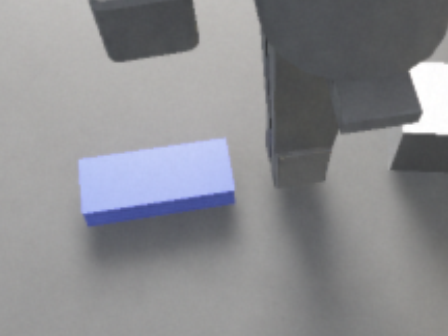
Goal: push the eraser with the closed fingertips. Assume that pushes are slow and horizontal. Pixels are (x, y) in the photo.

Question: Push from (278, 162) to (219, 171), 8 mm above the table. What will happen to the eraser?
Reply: It slides along with almost no turn.
